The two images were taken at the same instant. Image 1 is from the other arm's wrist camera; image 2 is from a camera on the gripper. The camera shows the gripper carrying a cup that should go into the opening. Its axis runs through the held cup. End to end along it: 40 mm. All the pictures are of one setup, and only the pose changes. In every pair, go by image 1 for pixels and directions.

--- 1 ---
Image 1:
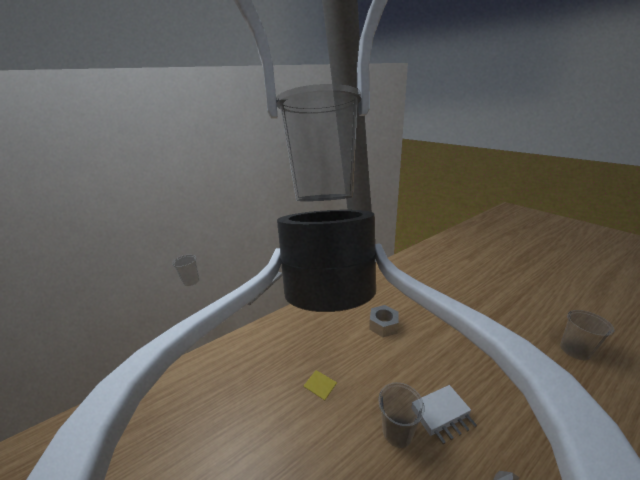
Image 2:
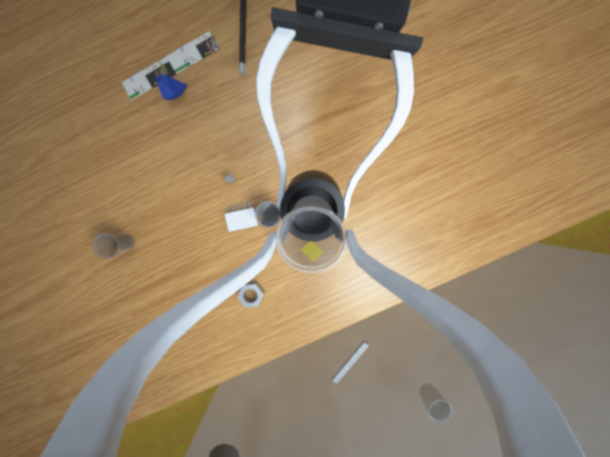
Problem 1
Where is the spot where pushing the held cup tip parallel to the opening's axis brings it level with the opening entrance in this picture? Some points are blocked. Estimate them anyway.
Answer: (325, 215)
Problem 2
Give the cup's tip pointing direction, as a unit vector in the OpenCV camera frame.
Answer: [0.06, 0.97, 0.22]
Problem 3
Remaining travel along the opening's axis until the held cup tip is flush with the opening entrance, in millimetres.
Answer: 7.6 mm

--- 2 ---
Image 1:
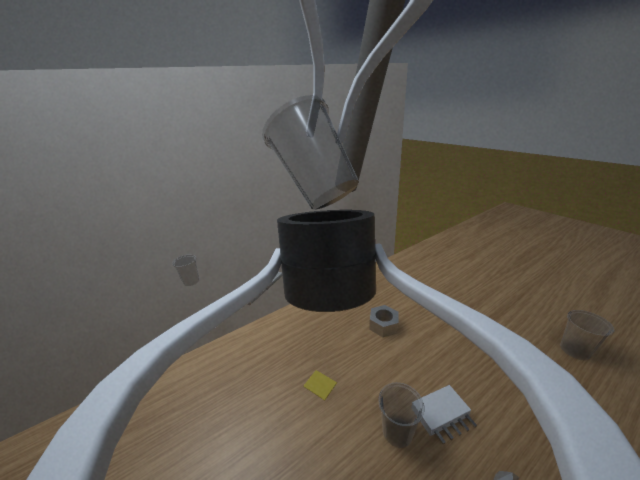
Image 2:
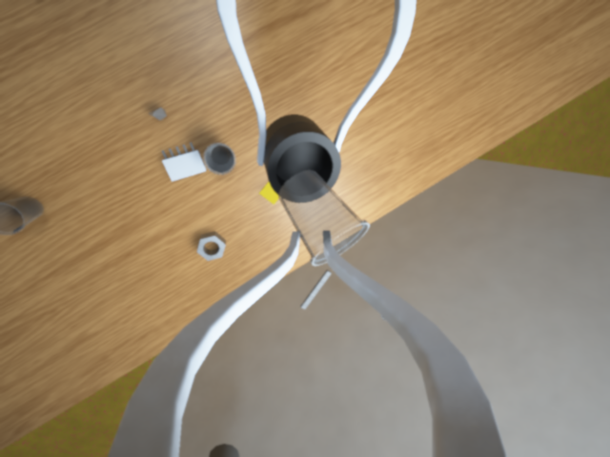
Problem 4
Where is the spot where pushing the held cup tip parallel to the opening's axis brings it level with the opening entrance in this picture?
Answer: (335, 213)
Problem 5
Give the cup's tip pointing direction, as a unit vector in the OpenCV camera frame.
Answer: [0.46, 0.87, -0.15]
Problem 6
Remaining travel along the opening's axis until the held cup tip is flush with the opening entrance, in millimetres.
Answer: 8.2 mm

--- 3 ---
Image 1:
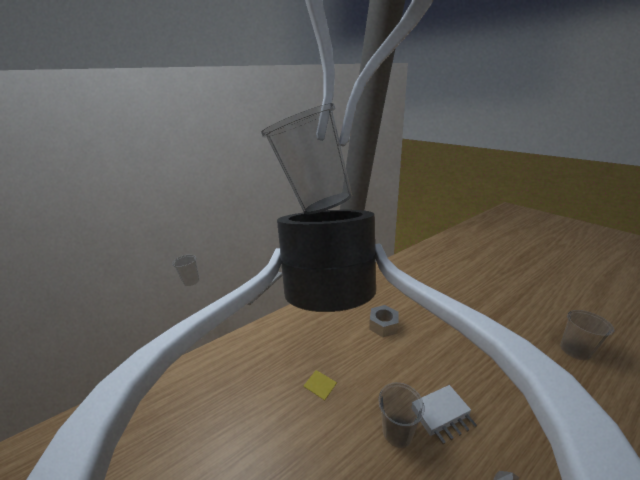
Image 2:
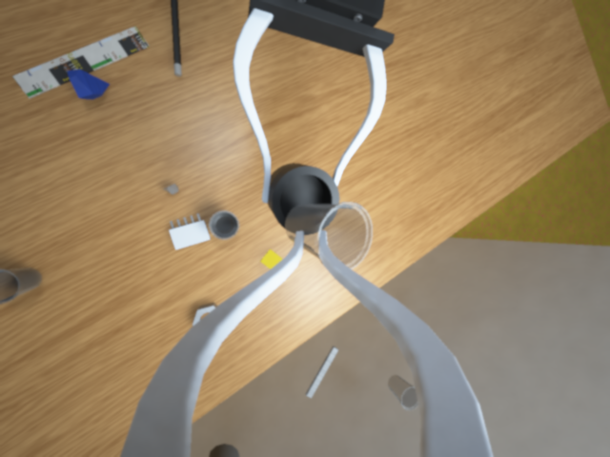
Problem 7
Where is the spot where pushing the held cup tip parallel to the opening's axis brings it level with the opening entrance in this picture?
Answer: (328, 212)
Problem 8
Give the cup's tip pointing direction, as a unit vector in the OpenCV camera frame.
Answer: [0.34, 0.89, 0.31]
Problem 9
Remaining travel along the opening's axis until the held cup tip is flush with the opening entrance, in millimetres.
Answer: 4.0 mm

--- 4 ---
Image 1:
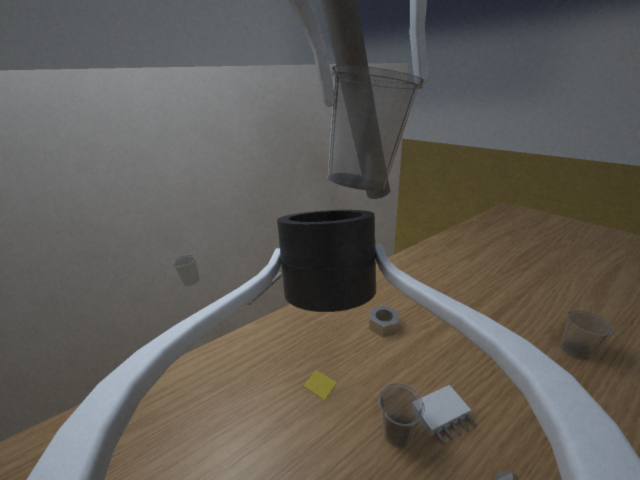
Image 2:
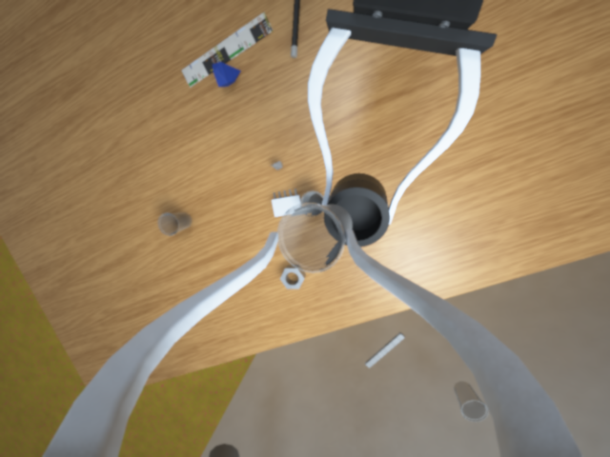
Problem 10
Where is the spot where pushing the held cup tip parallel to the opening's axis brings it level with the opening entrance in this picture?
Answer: (357, 213)
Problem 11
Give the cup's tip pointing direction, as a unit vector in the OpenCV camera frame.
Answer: [-0.14, 0.89, 0.42]
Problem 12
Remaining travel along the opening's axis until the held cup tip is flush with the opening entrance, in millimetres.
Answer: 13.7 mm

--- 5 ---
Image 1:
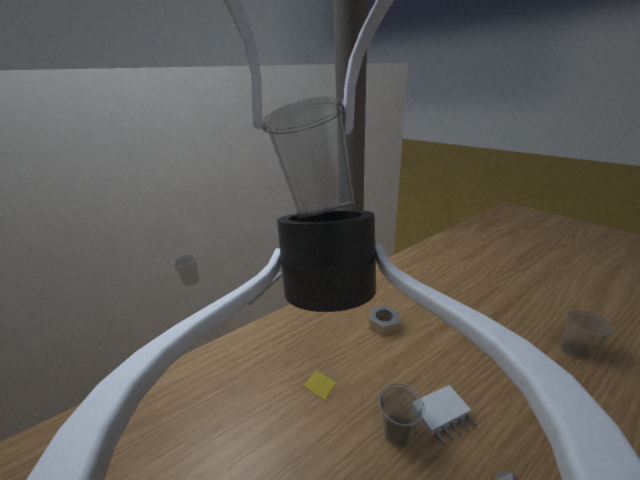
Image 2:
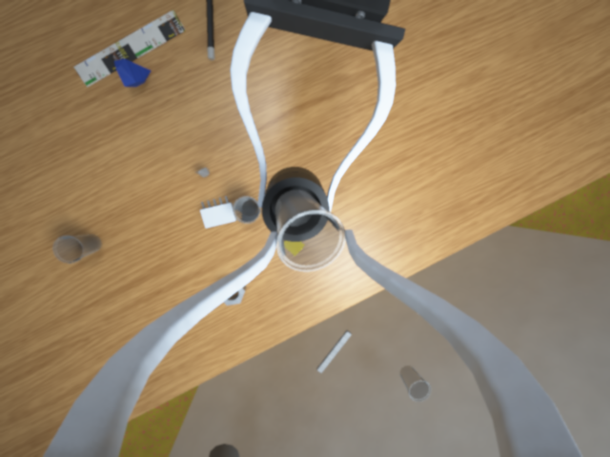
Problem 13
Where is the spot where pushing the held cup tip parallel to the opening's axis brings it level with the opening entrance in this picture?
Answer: (326, 216)
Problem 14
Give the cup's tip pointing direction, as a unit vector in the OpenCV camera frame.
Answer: [0.25, 0.96, 0.15]
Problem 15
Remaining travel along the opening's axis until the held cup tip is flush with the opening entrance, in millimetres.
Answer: 2.6 mm

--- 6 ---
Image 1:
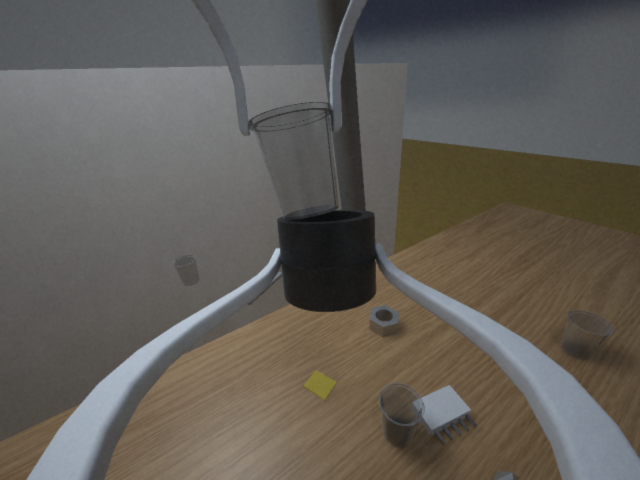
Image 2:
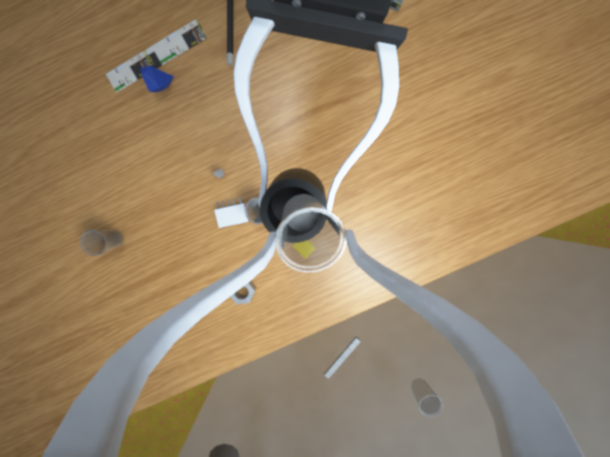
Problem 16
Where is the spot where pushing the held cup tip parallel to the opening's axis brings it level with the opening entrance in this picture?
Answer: (311, 216)
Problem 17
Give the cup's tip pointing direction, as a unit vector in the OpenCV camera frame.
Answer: [0.20, 0.95, 0.23]
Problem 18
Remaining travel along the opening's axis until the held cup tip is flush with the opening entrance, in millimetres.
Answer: 1.9 mm
